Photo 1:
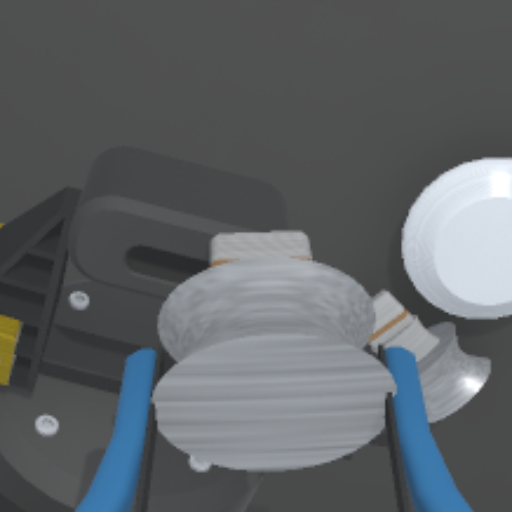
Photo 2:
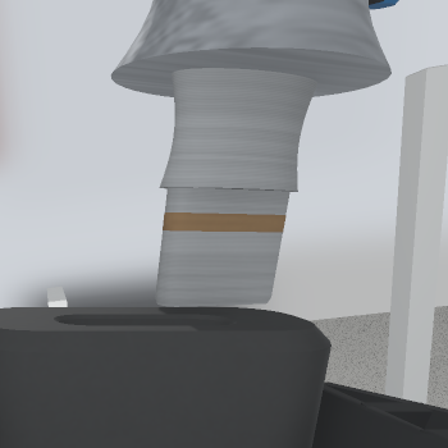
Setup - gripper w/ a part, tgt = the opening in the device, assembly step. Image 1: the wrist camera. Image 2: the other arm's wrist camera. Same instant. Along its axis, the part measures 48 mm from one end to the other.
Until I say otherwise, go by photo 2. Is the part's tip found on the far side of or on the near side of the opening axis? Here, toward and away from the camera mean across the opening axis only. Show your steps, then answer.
Photo 2: tip at (213, 303), opening at (143, 319)
Photo 1: tip at (259, 240), opening at (179, 270)
Let g be the gap along the axis, d the offset away from photo 2's camera, and s the offset to the right in photo 2
s ≈ 8.2 mm
In photo 2 it looks 2.7 mm out along the axis: 0.98 g + 0.18 d - 0.01 s = 2.7
In photo 1 it looks -7.0 mm out along the axis: 0.52 g - 0.75 d + 0.42 s = -7.0
Solving: g = 0.2 mm, d = 14.1 mm
=> Far side
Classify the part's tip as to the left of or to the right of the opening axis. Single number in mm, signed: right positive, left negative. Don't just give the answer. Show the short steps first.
Tip at (213, 303), opening at (143, 319)
Gap along the axis ≈ 0.3 mm
Pushed straight in, it lands at (213, 305)
Its miss has a component of 67.4 px right
Scale that way ≈ 8.18 px/mm
Offset = 67.4 / 8.18 = 8.2 mm
=> 8.2
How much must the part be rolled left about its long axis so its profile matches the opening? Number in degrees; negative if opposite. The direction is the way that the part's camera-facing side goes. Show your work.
Across its tip, its midline runs from (160, 305) to (262, 301)
Matched to the opening, that would run from (152, 302) to (274, 304)
So it's rolled about 17° right
=> 17
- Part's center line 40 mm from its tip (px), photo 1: (271, 372)
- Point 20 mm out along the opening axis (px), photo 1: (173, 330)
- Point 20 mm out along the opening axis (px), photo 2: (159, 138)
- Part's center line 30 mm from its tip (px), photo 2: (249, 57)
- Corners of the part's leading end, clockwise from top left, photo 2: (153, 303), (253, 299), (272, 303), (168, 307)
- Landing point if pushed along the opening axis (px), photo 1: (259, 239)
